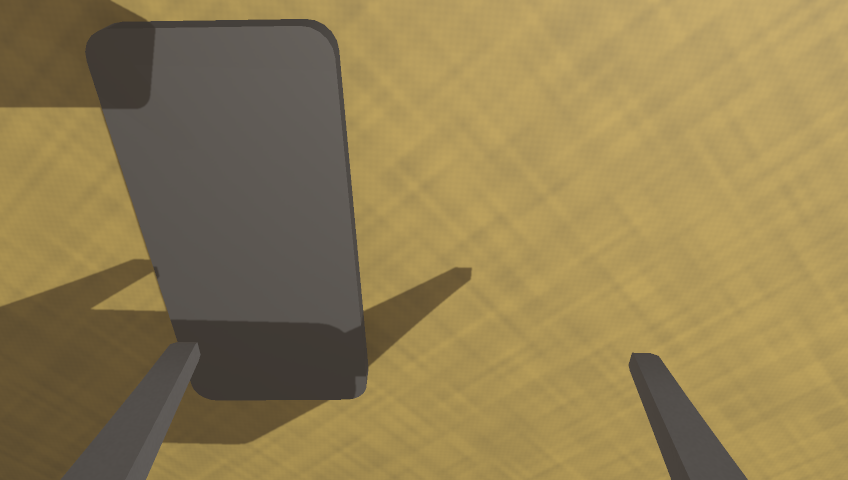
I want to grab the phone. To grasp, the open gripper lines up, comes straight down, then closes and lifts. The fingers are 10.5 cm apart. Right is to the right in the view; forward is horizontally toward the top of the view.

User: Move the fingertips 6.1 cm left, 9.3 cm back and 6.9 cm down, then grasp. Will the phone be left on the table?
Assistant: Yes

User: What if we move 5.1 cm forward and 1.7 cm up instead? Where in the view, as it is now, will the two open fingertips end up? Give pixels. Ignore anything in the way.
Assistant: (103, 196) and (715, 212)

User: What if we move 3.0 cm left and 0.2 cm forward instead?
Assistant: (71, 340) and (507, 351)

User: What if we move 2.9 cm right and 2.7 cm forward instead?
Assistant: (305, 257) and (785, 269)

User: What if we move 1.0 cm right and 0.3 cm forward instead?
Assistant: (235, 338) and (672, 349)

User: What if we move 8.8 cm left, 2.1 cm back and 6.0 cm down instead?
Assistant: (16, 274) and (317, 282)

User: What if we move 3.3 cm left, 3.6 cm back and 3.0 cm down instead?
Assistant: (149, 366) and (478, 373)
